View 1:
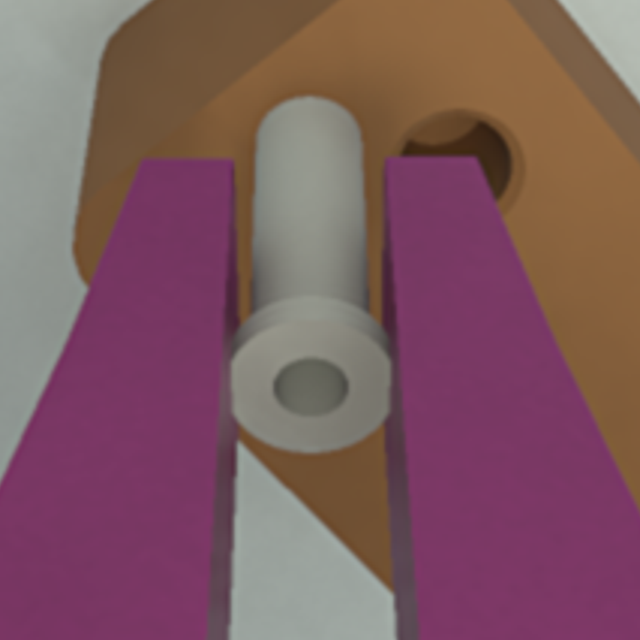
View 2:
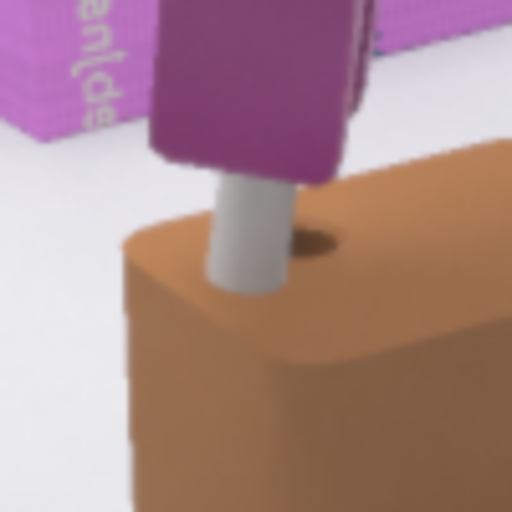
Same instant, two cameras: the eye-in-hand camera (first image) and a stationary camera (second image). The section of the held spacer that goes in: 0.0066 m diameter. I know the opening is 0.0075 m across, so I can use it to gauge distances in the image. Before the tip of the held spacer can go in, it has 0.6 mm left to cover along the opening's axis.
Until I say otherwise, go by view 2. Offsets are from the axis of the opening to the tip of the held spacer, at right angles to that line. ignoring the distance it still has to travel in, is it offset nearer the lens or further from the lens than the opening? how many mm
nearer the lens, 8.9 mm
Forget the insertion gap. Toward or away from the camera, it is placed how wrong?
Too much toward the camera
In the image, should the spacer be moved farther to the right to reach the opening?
Yes
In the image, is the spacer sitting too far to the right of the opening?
No
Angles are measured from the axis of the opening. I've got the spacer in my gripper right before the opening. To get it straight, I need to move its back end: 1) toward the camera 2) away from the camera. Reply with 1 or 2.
2
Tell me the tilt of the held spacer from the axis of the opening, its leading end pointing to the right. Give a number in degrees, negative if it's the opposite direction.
-8
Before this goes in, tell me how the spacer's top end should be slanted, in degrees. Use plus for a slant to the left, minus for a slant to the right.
+8°
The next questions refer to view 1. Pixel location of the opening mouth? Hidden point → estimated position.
[456, 173]
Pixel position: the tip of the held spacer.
[309, 142]
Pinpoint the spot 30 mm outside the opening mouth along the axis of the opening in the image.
[524, 422]
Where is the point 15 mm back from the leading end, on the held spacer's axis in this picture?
[310, 282]
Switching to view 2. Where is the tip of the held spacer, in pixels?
[246, 275]
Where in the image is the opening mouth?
[295, 238]
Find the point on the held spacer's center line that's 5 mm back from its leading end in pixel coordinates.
[252, 222]
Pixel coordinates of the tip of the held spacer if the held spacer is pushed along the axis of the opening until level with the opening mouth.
[246, 282]
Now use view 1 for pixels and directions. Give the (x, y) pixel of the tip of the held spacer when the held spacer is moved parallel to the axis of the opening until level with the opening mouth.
[308, 138]
